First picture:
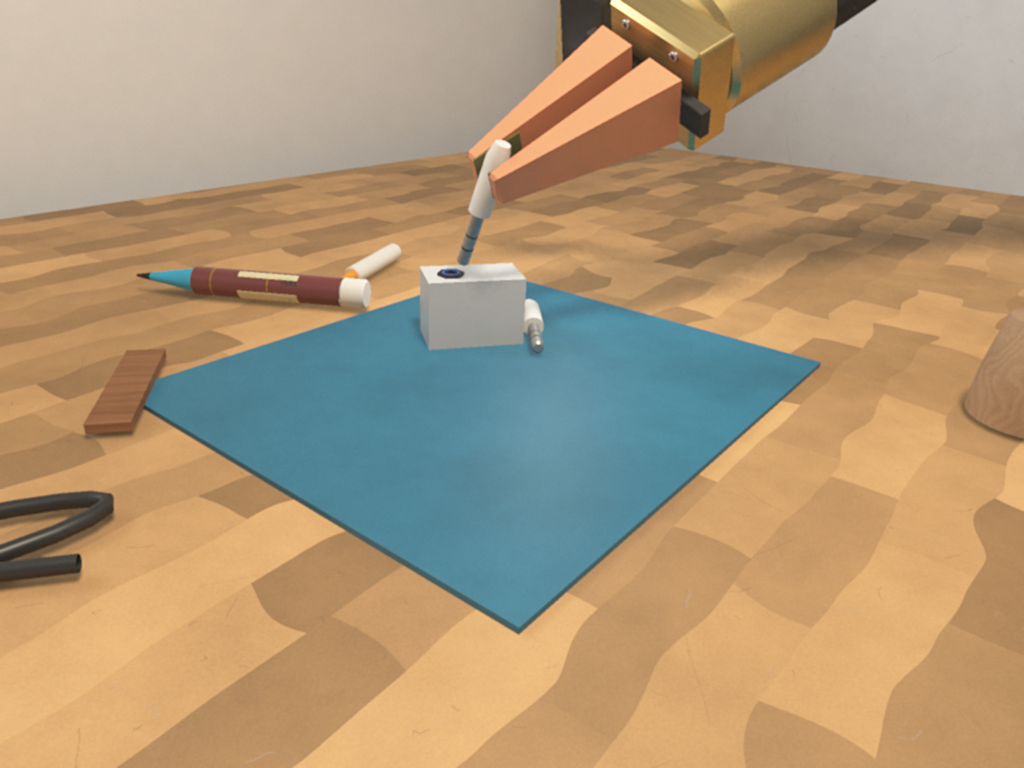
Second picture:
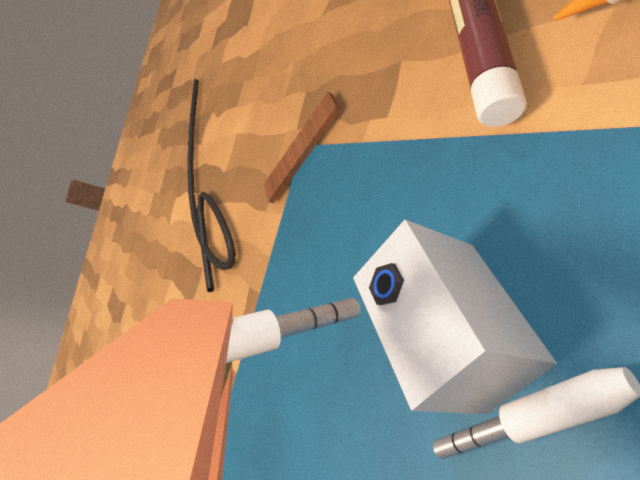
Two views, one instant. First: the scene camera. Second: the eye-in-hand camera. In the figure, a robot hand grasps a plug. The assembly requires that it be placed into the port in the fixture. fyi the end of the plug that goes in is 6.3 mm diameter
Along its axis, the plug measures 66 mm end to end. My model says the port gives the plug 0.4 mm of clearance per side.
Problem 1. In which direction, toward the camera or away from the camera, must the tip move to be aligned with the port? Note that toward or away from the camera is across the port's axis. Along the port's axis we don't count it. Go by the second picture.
Toward
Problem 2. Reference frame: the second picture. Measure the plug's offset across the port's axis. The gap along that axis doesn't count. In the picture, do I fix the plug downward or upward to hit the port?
Fix it upward in the picture.
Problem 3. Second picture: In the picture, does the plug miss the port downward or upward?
It misses downward in the picture.
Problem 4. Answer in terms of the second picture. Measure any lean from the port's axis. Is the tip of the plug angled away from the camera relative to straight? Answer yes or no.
no
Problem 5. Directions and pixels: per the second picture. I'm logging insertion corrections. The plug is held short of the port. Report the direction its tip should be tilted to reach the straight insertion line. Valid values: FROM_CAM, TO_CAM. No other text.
FROM_CAM
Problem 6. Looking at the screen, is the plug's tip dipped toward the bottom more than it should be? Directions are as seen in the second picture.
No
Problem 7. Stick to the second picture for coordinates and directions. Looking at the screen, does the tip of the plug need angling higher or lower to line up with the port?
Lower
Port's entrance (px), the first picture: [450, 272]
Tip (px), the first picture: [462, 263]
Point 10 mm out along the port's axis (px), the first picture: [450, 253]
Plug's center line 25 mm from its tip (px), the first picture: [476, 221]
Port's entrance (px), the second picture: [383, 283]
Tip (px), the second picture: [356, 307]
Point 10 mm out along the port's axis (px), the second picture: [361, 277]
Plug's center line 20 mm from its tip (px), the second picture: [301, 321]
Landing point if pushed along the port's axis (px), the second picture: [372, 310]
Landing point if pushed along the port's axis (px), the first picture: [462, 276]
